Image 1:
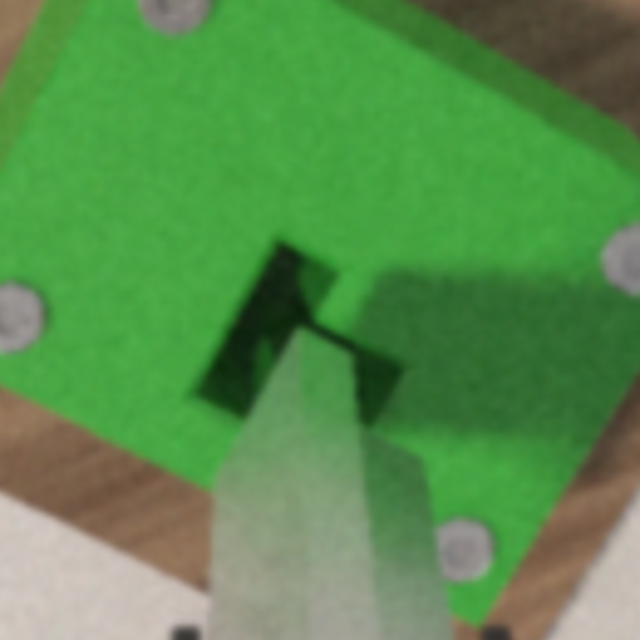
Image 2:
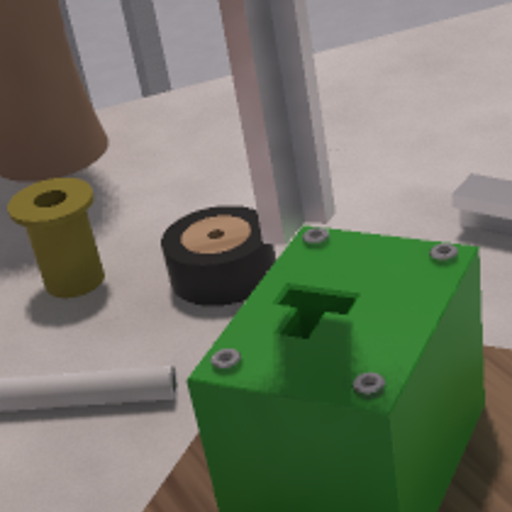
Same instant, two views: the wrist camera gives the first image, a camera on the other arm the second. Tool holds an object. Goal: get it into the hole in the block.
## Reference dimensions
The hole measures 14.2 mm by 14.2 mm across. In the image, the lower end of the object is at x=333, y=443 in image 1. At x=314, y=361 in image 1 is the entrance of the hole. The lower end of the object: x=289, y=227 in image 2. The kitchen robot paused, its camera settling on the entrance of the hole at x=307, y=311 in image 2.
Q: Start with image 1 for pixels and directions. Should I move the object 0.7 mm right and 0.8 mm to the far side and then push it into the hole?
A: No. That move goes the wrong way. Tilt the object's tail end 5 degrees right, pivoting on its tip. Shift the object 0.7 mm right and 0.8 mm to the near side. Then guide it straight in.
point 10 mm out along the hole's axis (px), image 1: x=326, y=397
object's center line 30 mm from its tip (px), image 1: x=344, y=588
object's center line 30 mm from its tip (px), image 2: x=261, y=62
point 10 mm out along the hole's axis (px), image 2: x=300, y=267
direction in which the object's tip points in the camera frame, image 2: [0.12, 0.82, 0.55]
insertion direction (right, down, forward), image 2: [0.10, 0.78, 0.62]
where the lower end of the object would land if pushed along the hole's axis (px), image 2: x=302, y=311
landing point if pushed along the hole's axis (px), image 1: x=309, y=373
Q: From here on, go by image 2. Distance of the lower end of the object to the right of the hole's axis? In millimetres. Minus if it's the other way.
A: -1.0
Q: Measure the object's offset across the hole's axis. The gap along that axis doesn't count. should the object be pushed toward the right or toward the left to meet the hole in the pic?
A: toward the right
